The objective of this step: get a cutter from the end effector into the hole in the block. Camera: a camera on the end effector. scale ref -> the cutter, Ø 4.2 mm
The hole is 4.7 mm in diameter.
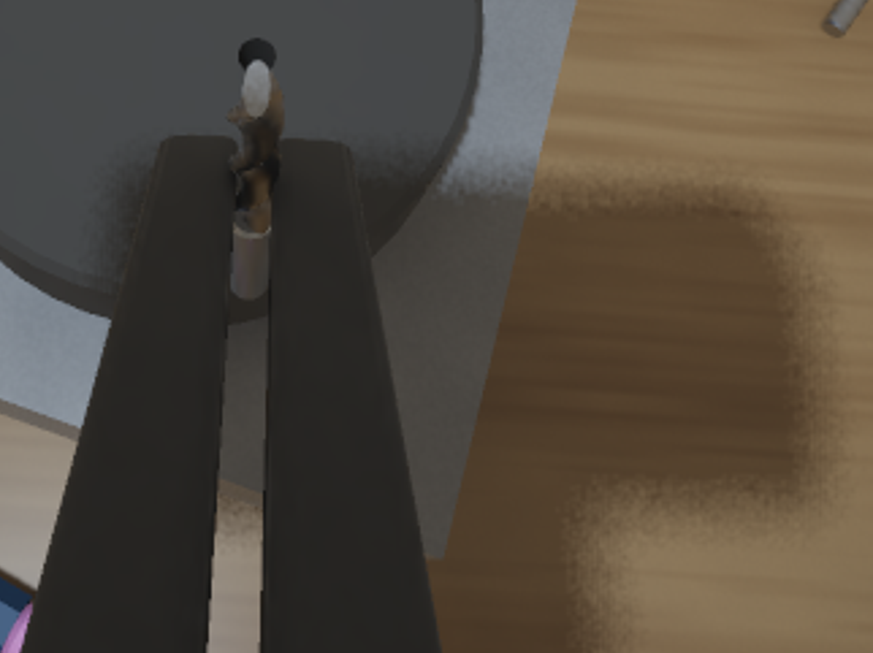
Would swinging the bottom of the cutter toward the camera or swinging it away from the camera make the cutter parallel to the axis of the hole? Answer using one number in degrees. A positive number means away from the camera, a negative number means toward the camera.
2
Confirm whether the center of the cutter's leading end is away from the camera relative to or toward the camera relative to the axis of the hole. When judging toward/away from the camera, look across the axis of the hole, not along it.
Toward
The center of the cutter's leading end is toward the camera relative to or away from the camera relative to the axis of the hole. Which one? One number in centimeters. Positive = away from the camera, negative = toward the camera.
-2.86
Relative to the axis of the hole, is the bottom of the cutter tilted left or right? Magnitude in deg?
2° right
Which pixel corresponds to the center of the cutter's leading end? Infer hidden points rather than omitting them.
x=248, y=280
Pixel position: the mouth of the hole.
x=257, y=56
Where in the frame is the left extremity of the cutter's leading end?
x=233, y=278
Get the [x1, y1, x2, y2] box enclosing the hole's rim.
[238, 38, 276, 74]
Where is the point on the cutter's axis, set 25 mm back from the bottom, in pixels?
x=251, y=211
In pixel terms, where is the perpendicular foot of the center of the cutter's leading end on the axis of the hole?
x=260, y=28
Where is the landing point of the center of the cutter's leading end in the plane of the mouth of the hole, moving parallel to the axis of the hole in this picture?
x=246, y=296
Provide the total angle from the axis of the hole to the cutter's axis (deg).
3
